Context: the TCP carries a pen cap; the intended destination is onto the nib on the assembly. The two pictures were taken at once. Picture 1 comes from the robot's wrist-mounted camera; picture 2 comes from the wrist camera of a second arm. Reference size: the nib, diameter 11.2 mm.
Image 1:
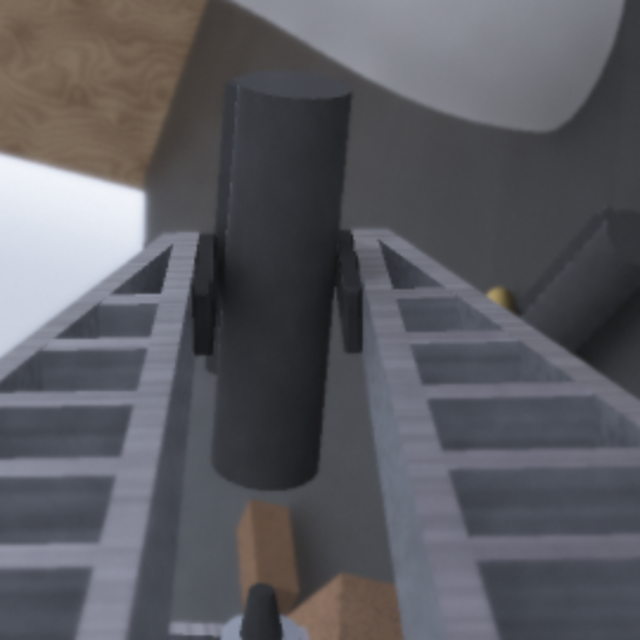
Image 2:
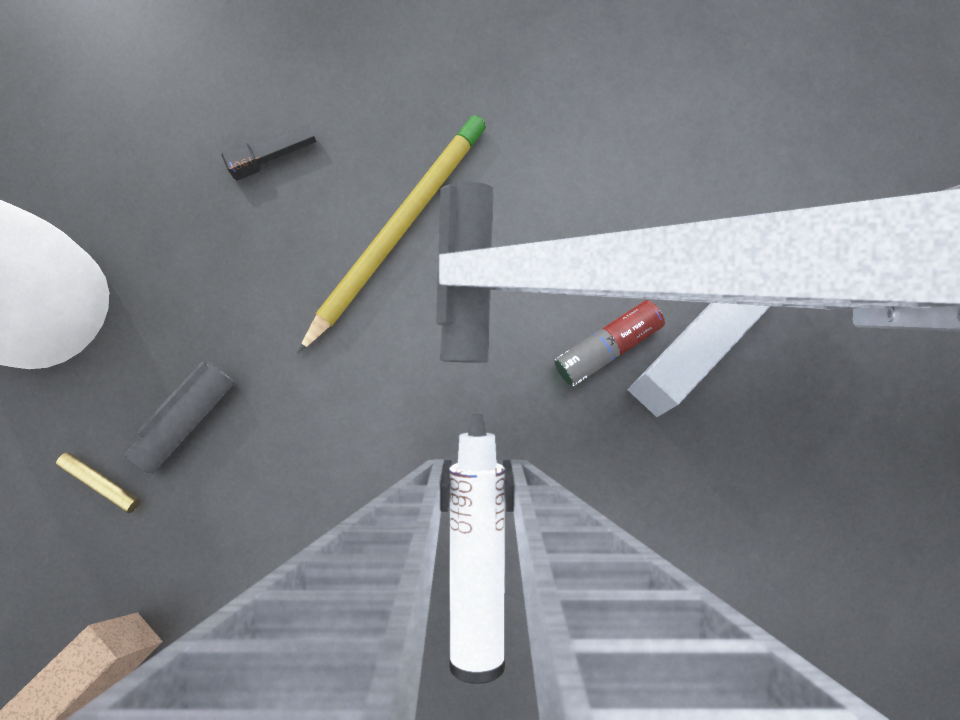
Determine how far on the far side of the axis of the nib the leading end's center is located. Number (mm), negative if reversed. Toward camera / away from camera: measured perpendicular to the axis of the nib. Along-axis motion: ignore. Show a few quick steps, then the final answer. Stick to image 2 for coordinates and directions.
Image 2: leading end at [464, 361], nib at [477, 414]
Image 1: leading end at [264, 464], nib at [261, 590]
Let g be the gap along the axis, d the offset away from image 2's camera, and s the offset to the right in image 2
s ≈ -3.7 mm
In image 2 it looks 15.0 mm out along the axis: 0.99 g + 0.13 d = 15.0
In image 1 it looks 0.3 mm across the axis (right is positive): 0.99 d + 0.15 s = 0.3
Solving: g = 15.0 mm, d = 0.9 mm
Answer: 0.9
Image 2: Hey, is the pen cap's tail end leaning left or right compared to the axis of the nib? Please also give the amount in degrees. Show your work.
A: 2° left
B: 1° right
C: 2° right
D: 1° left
Leading end at [464, 361]
30 mm back along its center line: [467, 257]
If it were straight, that would be at [464, 256]
The difference has a component of 3.4 px right
At about 3.5 px/mm, that's 3.4 / 3.5 = 1.0 mm
Its tail end leans asin(1.0 / 30) = 2° that way, so its leading end points left
Answer: C
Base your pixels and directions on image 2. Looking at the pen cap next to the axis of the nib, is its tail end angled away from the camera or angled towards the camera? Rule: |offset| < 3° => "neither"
away
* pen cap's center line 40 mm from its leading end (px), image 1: [288, 162]
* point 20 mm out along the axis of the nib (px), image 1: [261, 441]
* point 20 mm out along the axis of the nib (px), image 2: [477, 344]
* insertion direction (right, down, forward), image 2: [0.00, 1.00, 0.05]
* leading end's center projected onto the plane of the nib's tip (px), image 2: [464, 414]
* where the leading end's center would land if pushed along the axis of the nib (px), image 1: [264, 574]
